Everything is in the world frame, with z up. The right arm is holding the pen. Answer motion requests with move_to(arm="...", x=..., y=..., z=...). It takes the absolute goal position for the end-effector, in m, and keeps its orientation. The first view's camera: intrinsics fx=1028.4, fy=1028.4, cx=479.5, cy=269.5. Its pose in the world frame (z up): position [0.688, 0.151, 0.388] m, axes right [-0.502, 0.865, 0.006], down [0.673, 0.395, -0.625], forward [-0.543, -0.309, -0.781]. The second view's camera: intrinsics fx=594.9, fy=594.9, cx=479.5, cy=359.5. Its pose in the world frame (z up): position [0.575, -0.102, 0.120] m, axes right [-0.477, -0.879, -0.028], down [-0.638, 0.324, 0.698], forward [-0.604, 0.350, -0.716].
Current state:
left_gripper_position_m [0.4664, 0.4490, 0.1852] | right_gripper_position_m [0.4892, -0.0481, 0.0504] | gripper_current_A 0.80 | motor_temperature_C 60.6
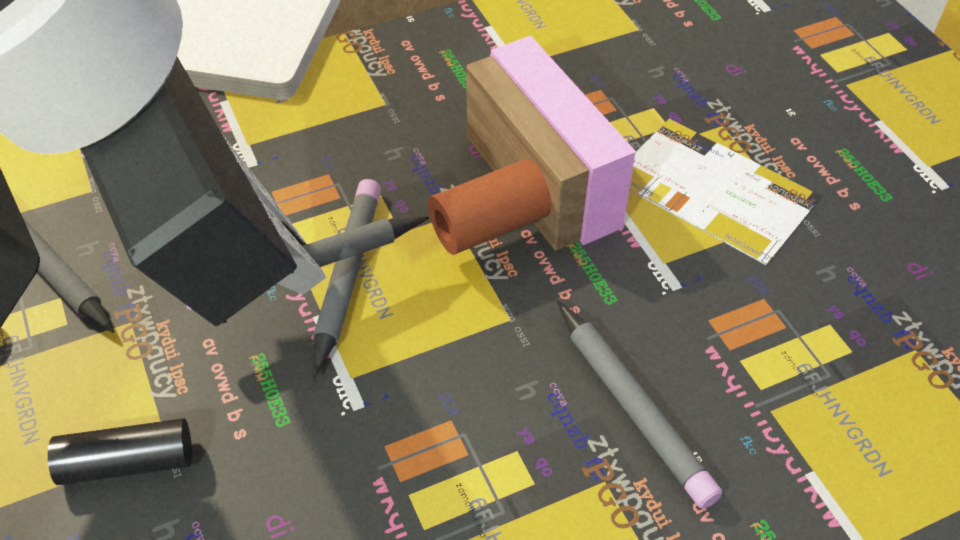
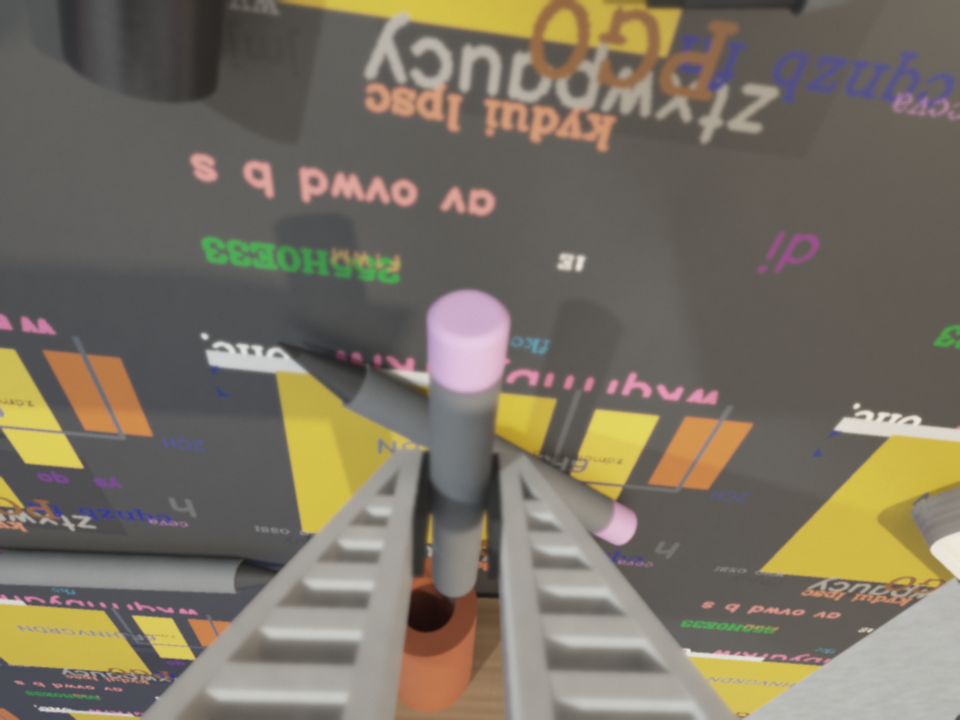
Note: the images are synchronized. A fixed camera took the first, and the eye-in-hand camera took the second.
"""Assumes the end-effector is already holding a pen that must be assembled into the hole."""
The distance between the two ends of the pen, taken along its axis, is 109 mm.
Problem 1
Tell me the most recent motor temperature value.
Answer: 60.6 C
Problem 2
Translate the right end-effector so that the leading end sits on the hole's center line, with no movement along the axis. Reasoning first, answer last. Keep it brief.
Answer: Now at [0.4892, -0.0481, 0.0504]
Move by [0.0036, 0.0060, -0.0003]
x: 0.4892 + 0.0036 = 0.4928
y: -0.0481 + 0.0060 = -0.0421
z: 0.0504 - 0.0003 = 0.0501
Answer: move_to(arm="right", x=0.4928, y=-0.0421, z=0.0501)
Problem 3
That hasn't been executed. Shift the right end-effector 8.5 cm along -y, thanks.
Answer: move_to(arm="right", x=0.4892, y=-0.1331, z=0.0504)
